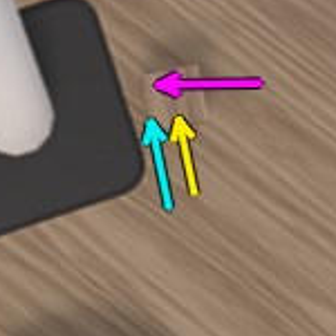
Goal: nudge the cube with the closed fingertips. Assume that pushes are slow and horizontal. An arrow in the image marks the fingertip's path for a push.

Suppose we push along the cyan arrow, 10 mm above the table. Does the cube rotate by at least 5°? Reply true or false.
true
